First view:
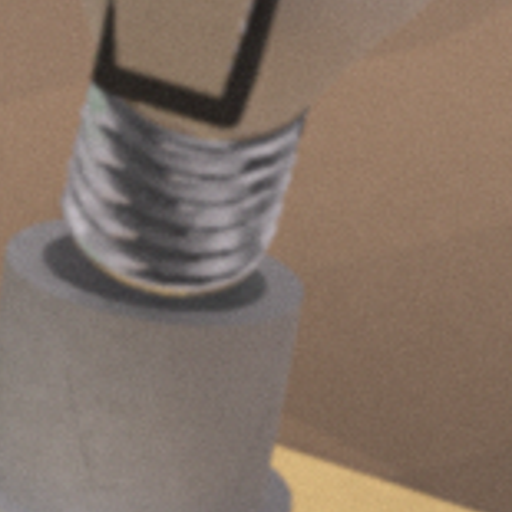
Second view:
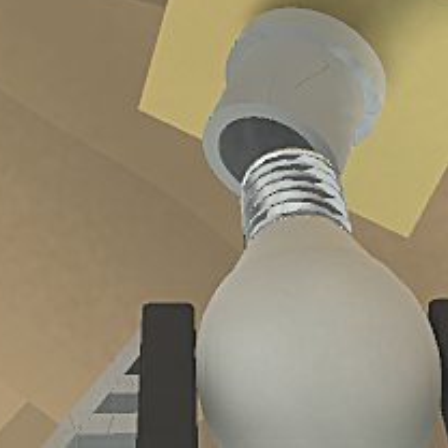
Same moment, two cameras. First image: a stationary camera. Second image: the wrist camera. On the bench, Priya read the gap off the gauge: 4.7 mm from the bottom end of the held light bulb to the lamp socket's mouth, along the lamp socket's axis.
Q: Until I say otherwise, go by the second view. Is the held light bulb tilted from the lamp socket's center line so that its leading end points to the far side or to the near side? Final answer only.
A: Far side
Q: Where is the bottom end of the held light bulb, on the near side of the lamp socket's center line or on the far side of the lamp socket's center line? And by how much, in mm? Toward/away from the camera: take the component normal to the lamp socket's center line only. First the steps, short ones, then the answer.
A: The second view: leading end at (290, 186), lamp socket at (269, 159)
The first view: leading end at (164, 225), lamp socket at (154, 269)
Let g be the gap along the axis, d the offset away from the second view's camera, and s the offset to the right in the second view
s ≈ 4.2 mm
In the second view it looks 2.0 mm out along the axis: 0.74 g + 0.67 d - 0.01 s = 2.0
In the first view it looks 0.2 mm across the axis (right is positive): -0.91 d - 0.42 s = 0.2
Solving: g = 4.7 mm, d = -2.2 mm
Answer: Near side, 2.2 mm
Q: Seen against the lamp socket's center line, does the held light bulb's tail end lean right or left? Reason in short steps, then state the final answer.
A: Leading end at (290, 186)
30 mm back along its center line: (315, 365)
If it were straight, that would be at (213, 372)
The difference has a component of 90.3 px right
At about 9.31 px/mm, that's 90.3 / 9.31 = 9.7 mm
Its tail end leans asin(9.7 / 30) = 19° that way, so its leading end points left
Answer: Right
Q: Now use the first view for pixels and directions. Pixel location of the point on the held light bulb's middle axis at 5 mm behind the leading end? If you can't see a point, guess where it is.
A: (180, 167)
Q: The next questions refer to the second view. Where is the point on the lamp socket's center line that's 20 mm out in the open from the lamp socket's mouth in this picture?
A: (219, 267)
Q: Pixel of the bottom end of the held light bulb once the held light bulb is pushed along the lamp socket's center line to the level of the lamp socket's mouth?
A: (300, 163)
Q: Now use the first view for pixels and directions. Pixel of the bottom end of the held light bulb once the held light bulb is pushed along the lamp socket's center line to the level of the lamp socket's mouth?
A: (153, 293)
